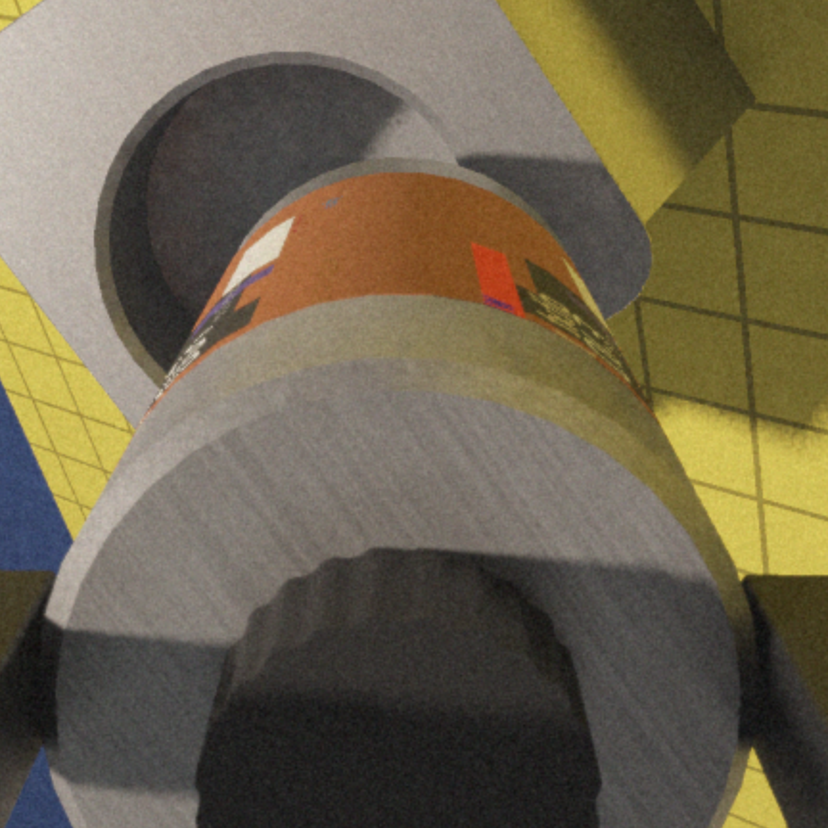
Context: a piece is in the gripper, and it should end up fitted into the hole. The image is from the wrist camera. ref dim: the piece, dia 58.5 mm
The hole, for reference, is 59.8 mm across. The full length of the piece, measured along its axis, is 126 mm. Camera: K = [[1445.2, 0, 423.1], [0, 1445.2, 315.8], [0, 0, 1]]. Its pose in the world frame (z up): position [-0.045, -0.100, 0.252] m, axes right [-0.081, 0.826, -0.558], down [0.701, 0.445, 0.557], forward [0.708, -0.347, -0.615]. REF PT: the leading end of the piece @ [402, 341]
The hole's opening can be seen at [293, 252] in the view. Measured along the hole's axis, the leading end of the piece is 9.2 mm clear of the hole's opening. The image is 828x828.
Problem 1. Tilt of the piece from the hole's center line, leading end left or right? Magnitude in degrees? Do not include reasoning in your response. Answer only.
0 degrees
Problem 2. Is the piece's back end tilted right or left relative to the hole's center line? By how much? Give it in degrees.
0 degrees
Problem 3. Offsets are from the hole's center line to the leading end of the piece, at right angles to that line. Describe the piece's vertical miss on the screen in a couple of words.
Too far down
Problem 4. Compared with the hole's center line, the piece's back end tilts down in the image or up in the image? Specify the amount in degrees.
0 degrees
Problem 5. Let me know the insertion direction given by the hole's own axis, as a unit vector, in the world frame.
[0.52, -0.45, -0.73]
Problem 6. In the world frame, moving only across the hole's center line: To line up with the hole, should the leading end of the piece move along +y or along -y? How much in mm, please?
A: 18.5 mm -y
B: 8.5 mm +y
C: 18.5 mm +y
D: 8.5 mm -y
A
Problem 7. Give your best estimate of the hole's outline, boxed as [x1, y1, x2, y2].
[106, 64, 479, 429]
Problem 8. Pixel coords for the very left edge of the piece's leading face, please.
[228, 342]
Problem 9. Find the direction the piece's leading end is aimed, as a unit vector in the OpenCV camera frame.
[-0.01, -0.24, 0.97]
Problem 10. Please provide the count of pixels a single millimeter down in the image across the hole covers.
6.1
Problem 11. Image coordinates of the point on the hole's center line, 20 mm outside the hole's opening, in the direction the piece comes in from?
[283, 280]
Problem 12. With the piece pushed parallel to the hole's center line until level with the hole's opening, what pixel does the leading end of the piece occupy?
[402, 326]
